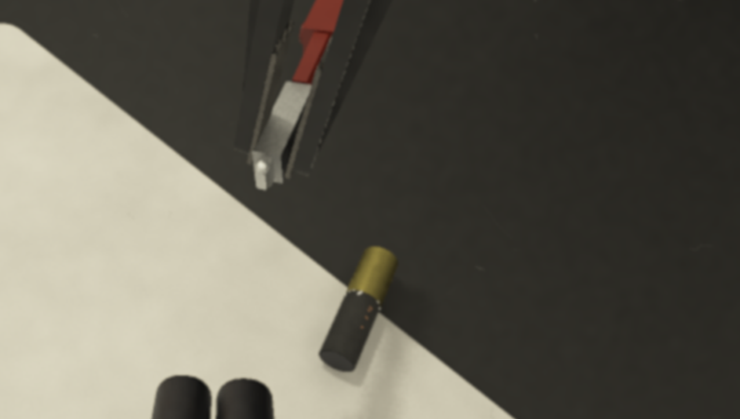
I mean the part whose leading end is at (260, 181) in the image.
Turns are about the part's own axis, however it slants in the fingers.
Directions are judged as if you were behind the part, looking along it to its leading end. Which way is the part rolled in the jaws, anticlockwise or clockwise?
clockwise
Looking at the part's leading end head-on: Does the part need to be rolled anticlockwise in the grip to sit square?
no
